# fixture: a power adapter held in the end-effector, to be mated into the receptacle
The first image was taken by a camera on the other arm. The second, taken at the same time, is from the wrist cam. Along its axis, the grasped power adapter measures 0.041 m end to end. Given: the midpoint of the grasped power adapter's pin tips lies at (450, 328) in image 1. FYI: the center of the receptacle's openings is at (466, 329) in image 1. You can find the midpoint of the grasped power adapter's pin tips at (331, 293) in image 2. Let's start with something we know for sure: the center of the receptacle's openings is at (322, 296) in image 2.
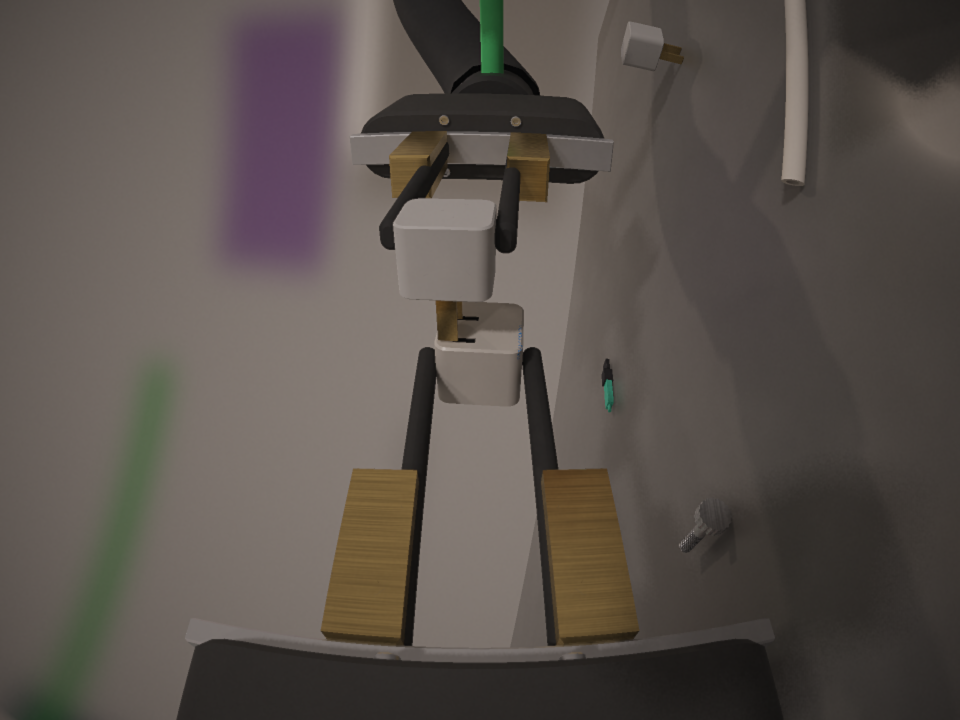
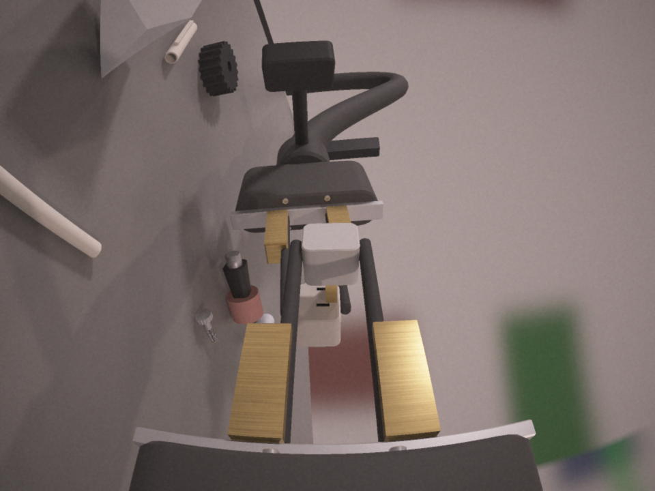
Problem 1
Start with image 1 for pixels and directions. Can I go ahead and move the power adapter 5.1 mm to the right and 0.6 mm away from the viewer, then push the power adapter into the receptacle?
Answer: Yes. It's already straight, so go ahead.
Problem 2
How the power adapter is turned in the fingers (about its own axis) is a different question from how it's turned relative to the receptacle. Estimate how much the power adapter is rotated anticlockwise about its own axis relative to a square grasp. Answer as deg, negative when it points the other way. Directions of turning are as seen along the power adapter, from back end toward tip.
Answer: 0
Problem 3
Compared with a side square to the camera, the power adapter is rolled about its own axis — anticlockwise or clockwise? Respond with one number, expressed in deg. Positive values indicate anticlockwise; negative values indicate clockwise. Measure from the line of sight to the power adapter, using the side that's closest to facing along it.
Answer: -9
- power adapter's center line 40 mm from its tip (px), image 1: (446, 214)
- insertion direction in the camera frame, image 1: [0.00, 0.78, 0.62]
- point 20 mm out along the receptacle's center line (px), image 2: (321, 270)
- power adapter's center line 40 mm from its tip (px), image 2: (330, 236)
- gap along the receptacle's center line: 0.7 mm
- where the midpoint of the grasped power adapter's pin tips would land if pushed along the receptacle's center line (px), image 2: (331, 294)
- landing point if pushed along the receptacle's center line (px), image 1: (450, 330)
